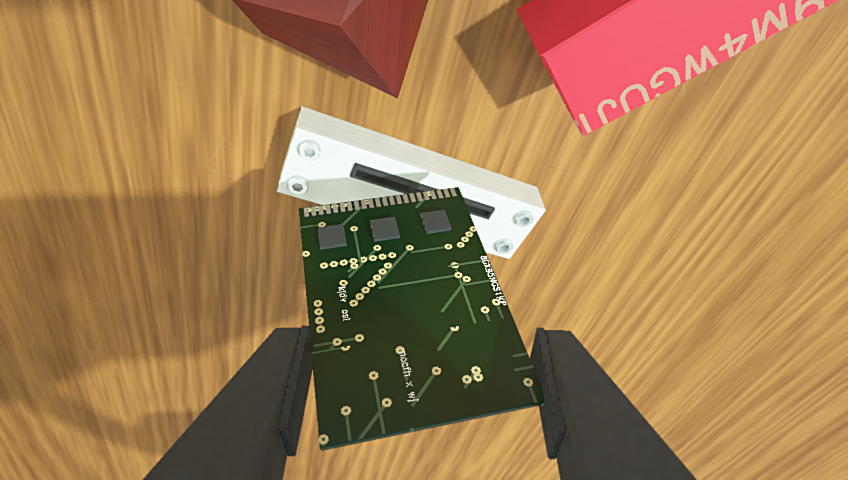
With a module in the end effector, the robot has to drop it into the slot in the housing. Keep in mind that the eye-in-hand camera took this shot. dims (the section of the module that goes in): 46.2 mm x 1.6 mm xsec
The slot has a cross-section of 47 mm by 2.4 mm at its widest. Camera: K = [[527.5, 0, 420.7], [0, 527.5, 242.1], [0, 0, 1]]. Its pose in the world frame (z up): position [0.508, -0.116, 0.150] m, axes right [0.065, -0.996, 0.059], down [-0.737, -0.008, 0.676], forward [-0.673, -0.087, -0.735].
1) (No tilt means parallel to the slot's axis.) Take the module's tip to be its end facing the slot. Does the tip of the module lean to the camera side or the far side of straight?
It leans to the camera side, by 3.9°.
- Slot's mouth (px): (425, 194)
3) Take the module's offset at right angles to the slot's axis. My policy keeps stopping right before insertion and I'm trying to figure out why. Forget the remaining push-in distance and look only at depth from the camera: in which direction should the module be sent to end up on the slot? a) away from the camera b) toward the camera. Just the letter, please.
a
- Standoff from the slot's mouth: 15 mm
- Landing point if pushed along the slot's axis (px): (380, 168)
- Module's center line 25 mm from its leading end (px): (396, 262)
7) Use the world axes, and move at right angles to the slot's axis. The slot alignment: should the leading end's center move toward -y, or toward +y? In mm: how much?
-y, 15 mm
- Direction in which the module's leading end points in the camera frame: [-0.21, -0.71, 0.67]
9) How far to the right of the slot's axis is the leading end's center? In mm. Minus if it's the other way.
-14
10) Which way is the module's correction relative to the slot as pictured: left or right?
Right
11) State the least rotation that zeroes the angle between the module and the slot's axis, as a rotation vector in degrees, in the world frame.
[-9, 3, 0]
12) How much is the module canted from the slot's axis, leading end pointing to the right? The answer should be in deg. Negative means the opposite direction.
-8.9
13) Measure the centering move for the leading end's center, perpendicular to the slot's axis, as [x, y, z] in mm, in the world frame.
[-10.0, -14.6, 0.0]
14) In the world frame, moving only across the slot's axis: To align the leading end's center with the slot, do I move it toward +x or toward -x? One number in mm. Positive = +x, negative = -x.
-10
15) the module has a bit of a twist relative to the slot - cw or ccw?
ccw
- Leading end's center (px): (380, 198)
